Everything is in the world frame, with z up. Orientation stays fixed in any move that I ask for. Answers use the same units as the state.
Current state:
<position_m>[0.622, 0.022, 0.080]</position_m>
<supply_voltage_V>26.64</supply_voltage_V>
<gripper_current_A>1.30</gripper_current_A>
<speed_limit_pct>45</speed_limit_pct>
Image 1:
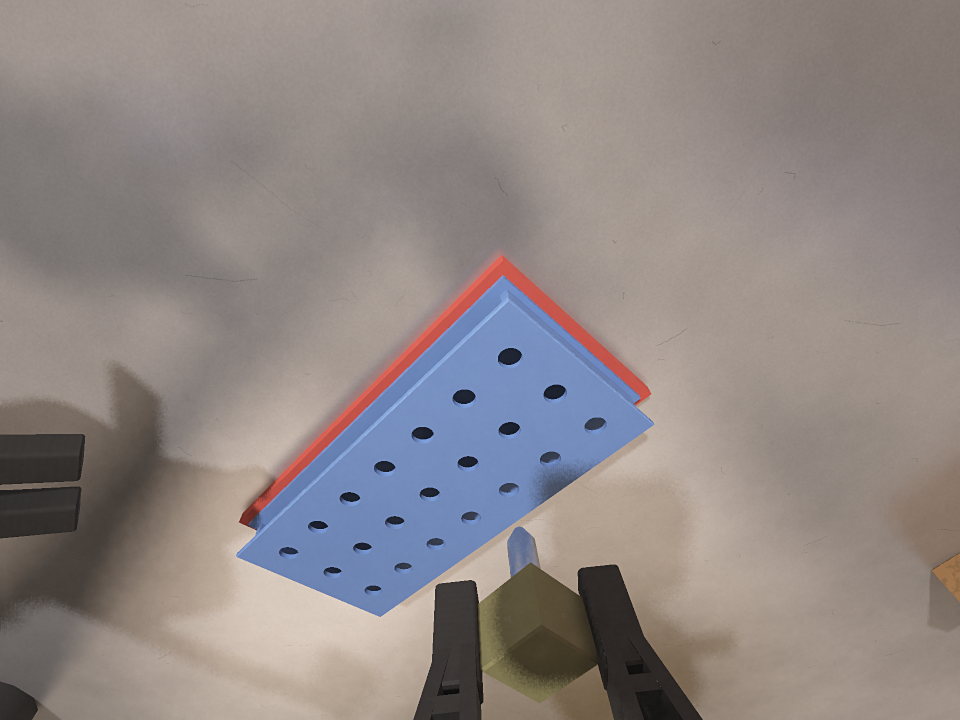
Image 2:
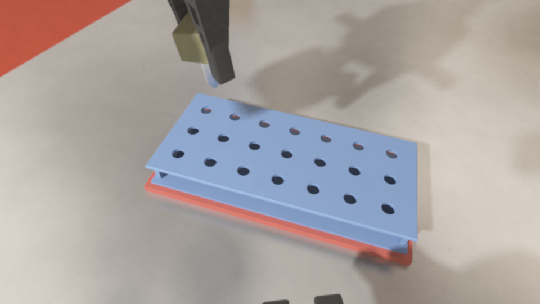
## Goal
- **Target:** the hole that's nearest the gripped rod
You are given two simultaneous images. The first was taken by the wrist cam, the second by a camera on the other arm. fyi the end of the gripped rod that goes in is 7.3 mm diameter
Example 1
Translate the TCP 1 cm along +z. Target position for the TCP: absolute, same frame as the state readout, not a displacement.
[0.622, 0.022, 0.090]
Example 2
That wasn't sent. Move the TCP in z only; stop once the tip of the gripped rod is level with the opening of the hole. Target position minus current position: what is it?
[0.000, 0.000, -0.042]
